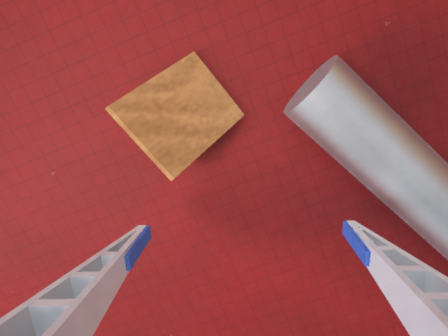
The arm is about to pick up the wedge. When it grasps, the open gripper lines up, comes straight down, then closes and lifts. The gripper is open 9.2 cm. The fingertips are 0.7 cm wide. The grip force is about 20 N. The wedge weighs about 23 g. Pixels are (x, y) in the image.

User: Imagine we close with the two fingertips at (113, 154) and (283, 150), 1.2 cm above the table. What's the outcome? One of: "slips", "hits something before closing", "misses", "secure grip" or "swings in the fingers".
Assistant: slips
